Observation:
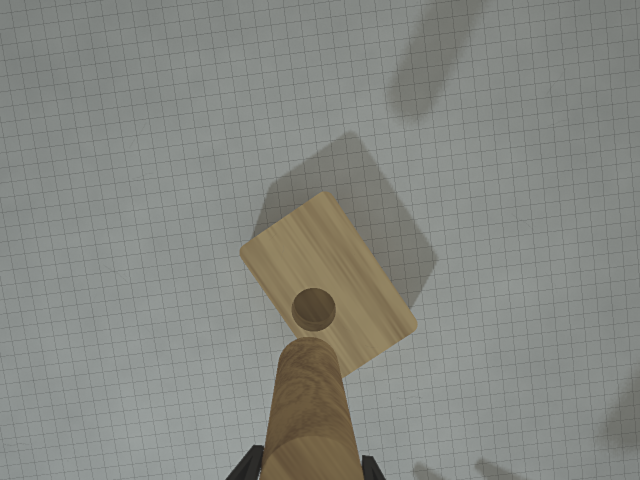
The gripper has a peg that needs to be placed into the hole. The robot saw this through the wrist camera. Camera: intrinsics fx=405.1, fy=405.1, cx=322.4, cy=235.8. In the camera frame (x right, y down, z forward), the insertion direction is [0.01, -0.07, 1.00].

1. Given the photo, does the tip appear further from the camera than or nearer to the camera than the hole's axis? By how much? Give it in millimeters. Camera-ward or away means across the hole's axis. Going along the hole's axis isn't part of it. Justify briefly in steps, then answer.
Tip at [308, 366], hole at [313, 309]
Gap along the axis ≈ 75.3 mm
Pushed straight in, it lands at [312, 322]
Its miss has a component of 12.4 px further from the camera
Scale that way ≈ 1.46 px/mm
Offset = 12.4 / 1.46 = 8.5 mm
So: further, 8.5 mm
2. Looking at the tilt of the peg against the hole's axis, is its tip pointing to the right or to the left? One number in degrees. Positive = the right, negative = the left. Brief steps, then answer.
Tip at [308, 366]
50 mm back along its center line: [309, 420]
If it were straight, that would be at [302, 420]
The difference has a component of 7.2 px to the right
At about 2.75 px/mm, that's 7.2 / 2.75 = 2.6 mm
Its tail end leans asin(2.6 / 50) = 3° that way, so its tip points to the left
So: -3
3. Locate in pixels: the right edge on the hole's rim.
[335, 312]
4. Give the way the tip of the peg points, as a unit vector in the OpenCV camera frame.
[-0.05, -0.08, 1.00]
